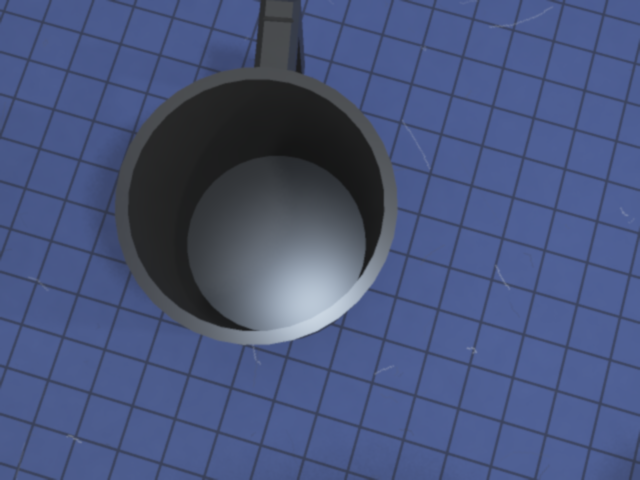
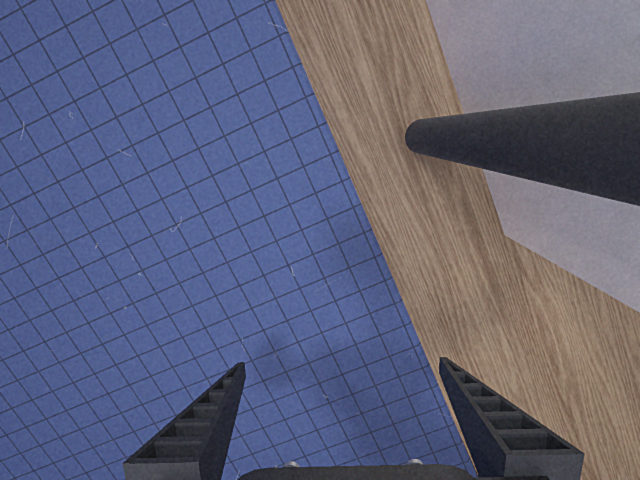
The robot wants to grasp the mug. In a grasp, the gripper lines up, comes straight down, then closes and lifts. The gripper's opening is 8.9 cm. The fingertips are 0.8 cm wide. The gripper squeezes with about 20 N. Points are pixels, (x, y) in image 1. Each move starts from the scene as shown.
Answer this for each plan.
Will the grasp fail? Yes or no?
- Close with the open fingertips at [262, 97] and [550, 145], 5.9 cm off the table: Yes
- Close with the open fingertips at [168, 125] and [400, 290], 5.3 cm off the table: No
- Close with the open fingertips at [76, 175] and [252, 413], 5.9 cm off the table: Yes
